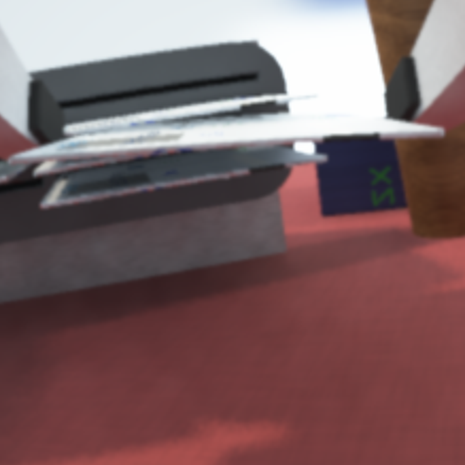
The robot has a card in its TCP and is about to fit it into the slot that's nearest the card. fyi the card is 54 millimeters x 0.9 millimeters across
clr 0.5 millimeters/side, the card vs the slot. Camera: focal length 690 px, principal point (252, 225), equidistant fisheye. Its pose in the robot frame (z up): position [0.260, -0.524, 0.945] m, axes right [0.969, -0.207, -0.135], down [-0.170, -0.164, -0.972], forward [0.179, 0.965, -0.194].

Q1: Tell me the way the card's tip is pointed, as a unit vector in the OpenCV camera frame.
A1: [-0.04, -0.19, 0.98]

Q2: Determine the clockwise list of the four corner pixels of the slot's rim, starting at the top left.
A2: (47, 104), (256, 72), (257, 79), (49, 111)

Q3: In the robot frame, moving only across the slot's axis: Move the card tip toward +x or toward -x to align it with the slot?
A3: -x

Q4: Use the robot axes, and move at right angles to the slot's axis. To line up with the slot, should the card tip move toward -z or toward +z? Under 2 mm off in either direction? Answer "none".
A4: +z

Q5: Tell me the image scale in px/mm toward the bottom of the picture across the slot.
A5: 3.9

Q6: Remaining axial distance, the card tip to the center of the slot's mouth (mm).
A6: Hard to tell from nearly end-on: roughly 0 to 16 mm. A look from the side would settle it.

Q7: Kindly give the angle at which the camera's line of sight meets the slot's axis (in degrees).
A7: 4 degrees

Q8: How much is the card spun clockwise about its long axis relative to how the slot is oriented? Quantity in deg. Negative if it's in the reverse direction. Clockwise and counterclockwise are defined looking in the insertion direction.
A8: 4

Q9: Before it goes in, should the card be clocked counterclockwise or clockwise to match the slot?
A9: counterclockwise

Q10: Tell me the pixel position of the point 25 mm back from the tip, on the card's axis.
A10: (224, 123)

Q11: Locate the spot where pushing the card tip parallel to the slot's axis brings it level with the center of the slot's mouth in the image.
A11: (218, 118)

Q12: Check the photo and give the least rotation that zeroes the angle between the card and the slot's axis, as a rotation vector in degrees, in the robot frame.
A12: [0, 0, 10]

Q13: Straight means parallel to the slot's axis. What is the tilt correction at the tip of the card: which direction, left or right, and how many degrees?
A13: Left, 9°

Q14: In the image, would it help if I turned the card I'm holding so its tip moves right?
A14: No

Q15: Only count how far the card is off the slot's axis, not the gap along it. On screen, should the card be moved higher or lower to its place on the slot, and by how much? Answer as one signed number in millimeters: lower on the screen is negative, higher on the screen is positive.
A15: +7.4 mm

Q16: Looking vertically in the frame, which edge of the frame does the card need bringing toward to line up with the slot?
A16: The top edge

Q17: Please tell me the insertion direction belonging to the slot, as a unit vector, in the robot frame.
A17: [0.00, 1.00, 0.00]

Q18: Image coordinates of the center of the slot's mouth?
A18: (153, 90)

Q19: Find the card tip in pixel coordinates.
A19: (224, 119)

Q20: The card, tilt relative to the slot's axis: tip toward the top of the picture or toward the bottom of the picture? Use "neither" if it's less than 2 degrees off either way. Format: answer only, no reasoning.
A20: neither

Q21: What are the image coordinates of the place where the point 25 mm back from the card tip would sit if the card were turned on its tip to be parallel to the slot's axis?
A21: (244, 120)

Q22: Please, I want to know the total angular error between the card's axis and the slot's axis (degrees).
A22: 10 degrees
